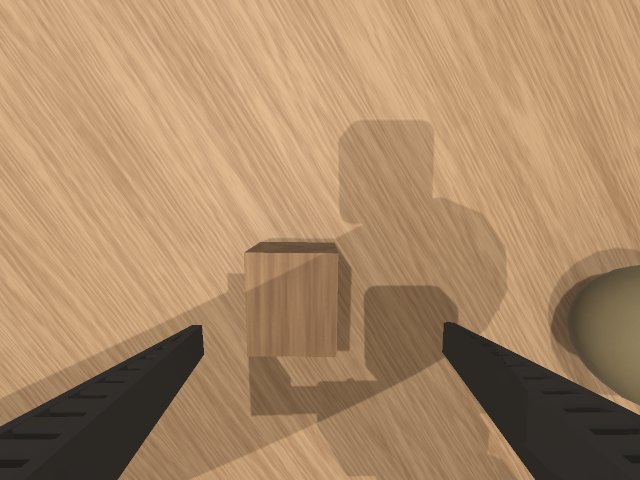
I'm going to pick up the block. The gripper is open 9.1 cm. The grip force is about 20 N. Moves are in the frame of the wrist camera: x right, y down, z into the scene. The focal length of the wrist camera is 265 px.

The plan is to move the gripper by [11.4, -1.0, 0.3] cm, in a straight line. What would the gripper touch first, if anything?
The ball
